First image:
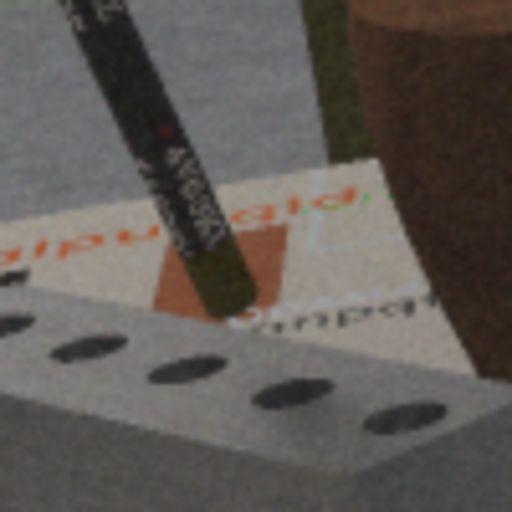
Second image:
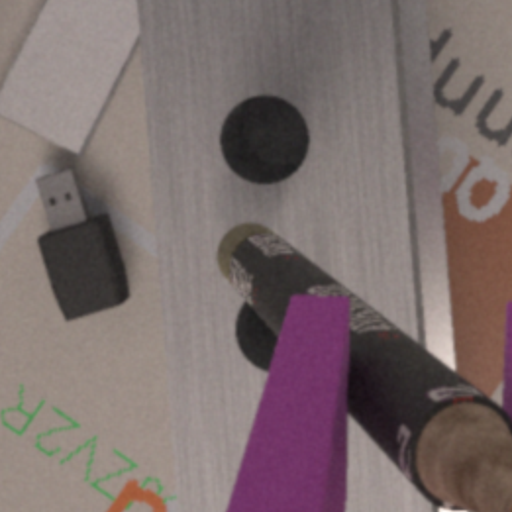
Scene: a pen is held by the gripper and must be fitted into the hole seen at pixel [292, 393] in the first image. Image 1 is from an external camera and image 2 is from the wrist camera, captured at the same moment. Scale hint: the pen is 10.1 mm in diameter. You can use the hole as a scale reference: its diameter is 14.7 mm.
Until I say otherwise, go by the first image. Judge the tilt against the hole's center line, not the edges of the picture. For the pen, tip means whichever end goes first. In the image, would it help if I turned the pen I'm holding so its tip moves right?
No
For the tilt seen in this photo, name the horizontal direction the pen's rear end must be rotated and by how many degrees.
Right, 13°
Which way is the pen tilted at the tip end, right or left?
Right
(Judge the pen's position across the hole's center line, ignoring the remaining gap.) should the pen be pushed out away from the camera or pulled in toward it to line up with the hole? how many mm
pulled in toward the camera, 15 mm
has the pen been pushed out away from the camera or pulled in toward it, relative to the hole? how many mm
pushed out away from the camera, 15 mm
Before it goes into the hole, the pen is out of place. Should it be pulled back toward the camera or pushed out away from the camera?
Pulled back
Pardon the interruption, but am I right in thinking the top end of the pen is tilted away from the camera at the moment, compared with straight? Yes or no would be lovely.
No
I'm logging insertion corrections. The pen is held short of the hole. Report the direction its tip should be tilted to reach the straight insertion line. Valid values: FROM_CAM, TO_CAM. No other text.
TO_CAM
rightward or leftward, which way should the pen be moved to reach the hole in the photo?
rightward
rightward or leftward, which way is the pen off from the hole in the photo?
leftward
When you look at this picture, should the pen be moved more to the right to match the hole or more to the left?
right
